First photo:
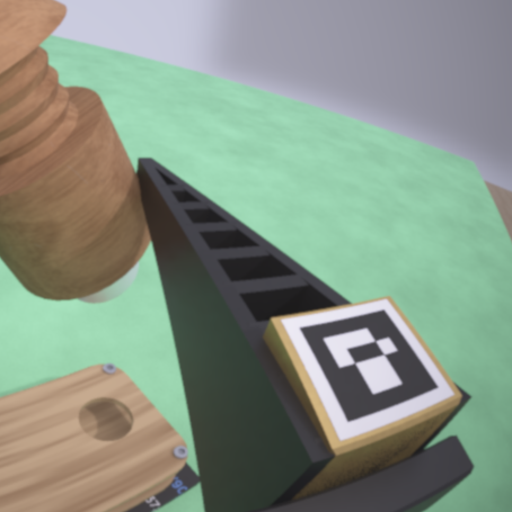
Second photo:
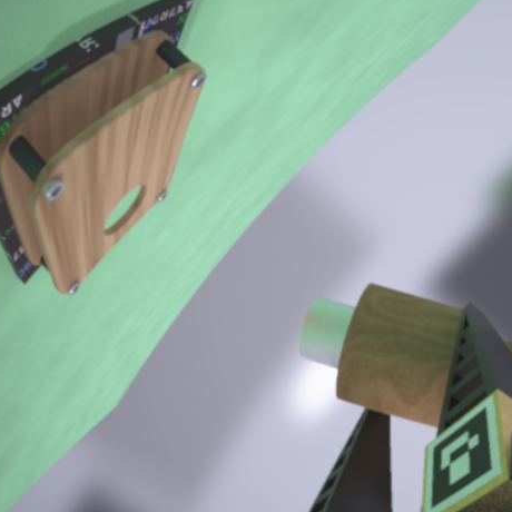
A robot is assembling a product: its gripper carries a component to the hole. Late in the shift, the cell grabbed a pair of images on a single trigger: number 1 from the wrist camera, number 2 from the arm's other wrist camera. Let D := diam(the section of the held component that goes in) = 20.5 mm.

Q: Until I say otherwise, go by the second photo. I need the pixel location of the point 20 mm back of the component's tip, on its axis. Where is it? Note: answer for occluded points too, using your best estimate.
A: (370, 345)
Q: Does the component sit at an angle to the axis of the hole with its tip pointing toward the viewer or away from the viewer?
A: away
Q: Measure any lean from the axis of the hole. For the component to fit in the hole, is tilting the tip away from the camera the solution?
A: No
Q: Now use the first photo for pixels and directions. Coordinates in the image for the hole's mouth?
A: (106, 418)
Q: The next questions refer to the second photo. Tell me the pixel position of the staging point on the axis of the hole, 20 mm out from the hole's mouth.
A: (167, 249)
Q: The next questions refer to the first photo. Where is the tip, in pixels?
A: (103, 273)
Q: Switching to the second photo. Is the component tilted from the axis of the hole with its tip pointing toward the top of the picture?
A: no
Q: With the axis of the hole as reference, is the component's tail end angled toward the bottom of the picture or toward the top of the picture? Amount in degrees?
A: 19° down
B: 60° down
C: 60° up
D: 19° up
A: D
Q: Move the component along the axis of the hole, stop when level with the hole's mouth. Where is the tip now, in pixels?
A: (142, 177)
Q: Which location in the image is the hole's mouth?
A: (125, 210)
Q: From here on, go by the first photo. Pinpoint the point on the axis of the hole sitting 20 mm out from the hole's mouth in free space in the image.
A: (117, 388)
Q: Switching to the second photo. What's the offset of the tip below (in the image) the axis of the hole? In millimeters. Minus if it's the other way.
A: -11.1
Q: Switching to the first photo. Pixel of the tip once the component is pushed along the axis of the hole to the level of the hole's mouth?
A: (68, 417)
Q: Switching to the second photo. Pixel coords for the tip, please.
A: (311, 327)
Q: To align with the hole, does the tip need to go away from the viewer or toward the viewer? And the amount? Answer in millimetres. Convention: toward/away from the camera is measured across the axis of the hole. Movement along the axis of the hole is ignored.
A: 8.5 mm away
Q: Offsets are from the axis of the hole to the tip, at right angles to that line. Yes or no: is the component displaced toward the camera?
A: Yes
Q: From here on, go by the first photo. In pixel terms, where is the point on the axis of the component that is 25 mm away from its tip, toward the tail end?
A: (65, 210)
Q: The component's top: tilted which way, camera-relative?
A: Toward the camera.
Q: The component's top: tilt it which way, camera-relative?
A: Away from the camera.
